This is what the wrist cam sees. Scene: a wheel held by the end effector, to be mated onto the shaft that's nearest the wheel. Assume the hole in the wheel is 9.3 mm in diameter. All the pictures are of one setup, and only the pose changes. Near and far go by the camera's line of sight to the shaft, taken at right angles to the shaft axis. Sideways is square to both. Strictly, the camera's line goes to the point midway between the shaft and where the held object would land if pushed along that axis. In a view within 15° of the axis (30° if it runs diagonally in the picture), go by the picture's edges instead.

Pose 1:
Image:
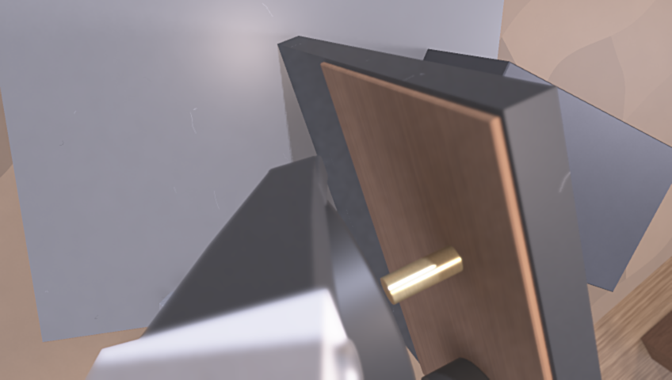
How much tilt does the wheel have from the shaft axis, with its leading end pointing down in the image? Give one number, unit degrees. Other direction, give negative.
0
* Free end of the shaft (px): (387, 291)
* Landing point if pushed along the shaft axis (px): (395, 277)

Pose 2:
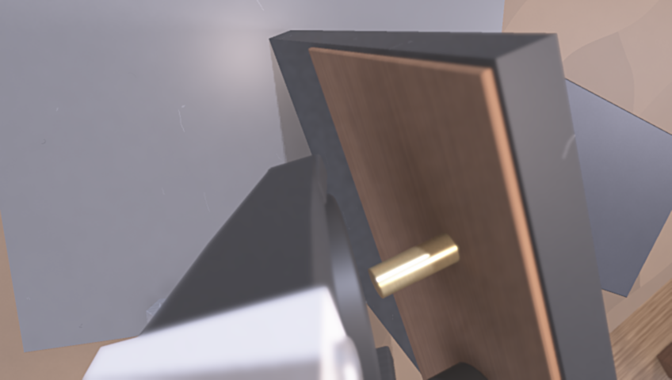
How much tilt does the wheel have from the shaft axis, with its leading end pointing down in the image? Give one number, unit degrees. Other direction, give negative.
+13
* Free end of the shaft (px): (375, 283)
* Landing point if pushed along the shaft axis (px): (380, 289)

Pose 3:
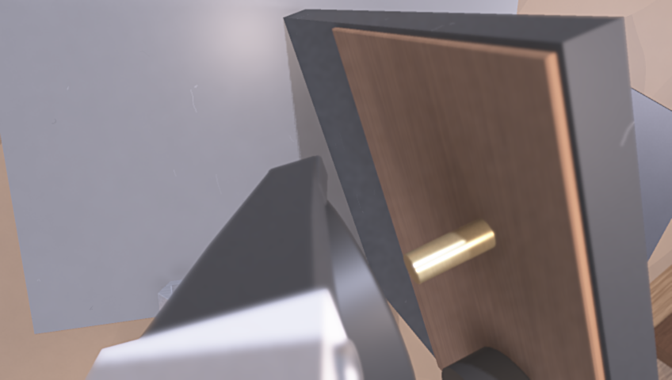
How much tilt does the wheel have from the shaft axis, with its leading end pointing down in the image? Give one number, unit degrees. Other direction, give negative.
0
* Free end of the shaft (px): (411, 269)
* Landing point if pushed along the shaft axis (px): (411, 269)

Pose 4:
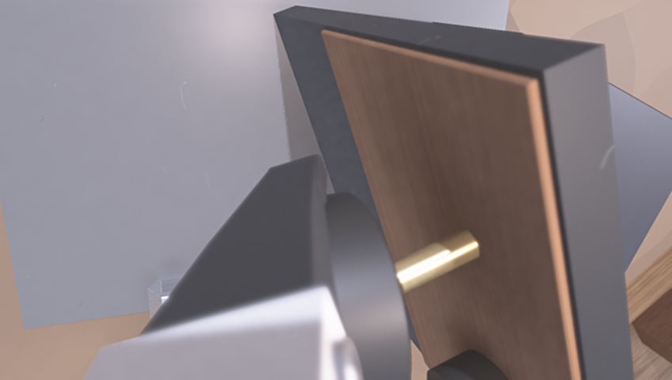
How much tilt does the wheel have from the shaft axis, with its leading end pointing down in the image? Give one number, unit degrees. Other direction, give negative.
+13
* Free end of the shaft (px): (396, 279)
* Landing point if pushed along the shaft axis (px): (399, 282)

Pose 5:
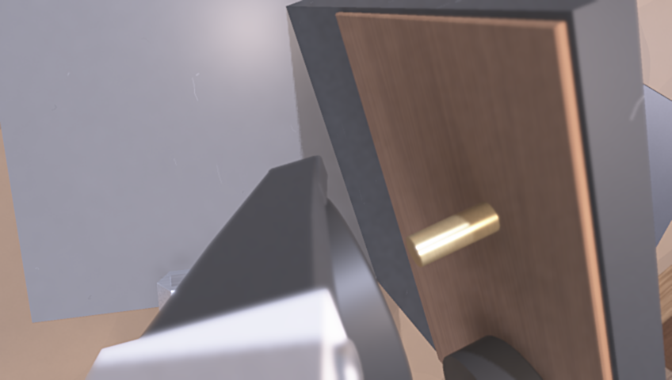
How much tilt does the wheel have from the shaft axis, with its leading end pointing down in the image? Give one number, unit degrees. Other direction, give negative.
+1
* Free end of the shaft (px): (413, 252)
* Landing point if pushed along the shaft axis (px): (417, 267)

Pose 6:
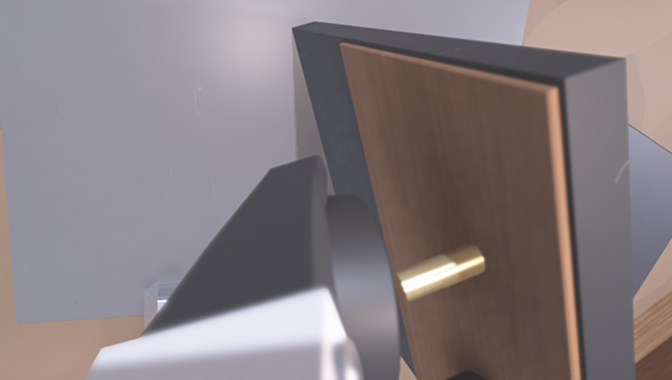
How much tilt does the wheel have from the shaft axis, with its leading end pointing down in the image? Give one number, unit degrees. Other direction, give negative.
+14
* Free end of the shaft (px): (399, 288)
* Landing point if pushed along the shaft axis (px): (400, 288)

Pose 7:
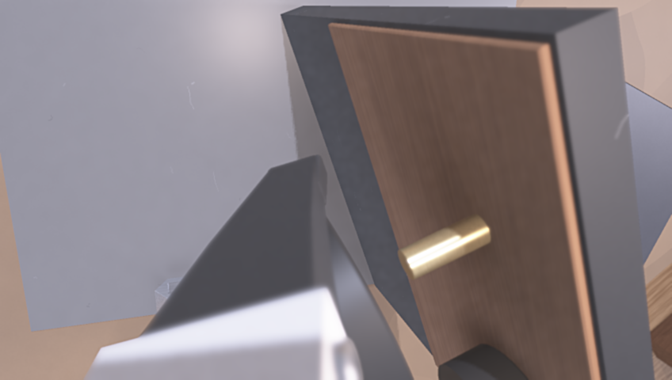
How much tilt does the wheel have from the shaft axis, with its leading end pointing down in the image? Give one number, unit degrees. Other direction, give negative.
-3
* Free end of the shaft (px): (405, 264)
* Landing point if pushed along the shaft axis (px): (407, 269)

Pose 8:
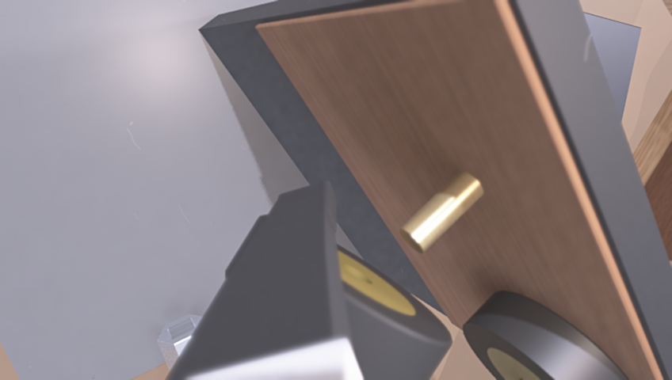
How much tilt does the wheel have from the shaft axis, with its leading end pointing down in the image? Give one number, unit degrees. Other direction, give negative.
-13
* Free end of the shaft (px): (411, 240)
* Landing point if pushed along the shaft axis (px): (400, 231)
